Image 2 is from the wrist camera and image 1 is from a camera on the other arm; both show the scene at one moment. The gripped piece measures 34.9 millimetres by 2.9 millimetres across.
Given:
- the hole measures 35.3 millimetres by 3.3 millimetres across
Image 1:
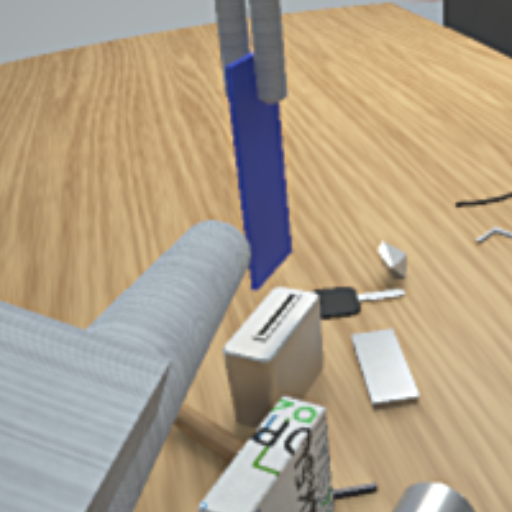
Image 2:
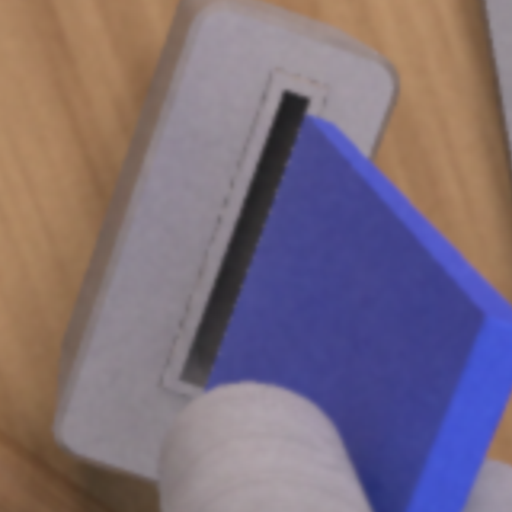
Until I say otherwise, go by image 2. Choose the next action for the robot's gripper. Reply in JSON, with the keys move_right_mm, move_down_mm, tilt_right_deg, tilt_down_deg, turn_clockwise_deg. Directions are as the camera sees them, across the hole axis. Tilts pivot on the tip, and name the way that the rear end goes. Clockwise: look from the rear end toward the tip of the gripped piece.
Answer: {"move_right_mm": -0.1, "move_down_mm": 0.1, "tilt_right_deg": 0, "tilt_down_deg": 0, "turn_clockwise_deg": 0}
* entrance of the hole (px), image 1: (277, 313)
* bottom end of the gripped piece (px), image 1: (272, 270)
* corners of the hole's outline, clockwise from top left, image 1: (290, 293), (297, 294), (263, 336), (256, 334)
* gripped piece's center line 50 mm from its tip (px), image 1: (261, 166)
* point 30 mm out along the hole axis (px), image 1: (271, 257)
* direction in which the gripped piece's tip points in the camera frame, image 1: [0.05, 0.82, 0.58]
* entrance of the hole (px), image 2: (243, 242)
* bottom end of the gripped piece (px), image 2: (259, 280)
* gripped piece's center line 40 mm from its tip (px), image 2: (295, 372)
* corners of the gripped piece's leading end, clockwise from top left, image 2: (306, 113), (333, 122), (215, 439), (189, 431)
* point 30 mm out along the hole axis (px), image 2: (263, 294)
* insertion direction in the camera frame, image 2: [-0.01, -0.30, 0.95]
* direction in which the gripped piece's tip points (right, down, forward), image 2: [-0.01, -0.30, 0.95]
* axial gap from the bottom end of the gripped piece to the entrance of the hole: 0.0232 m
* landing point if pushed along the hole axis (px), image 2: (244, 241)
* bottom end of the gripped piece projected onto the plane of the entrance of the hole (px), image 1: (277, 313)
